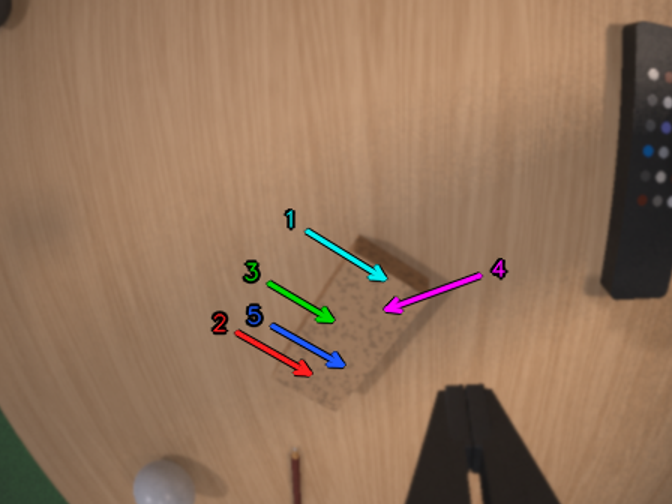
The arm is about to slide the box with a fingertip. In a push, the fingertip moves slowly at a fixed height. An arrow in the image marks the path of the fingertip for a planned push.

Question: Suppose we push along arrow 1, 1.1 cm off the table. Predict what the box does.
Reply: It slides, and turns clockwise by about 30° (seen from above).
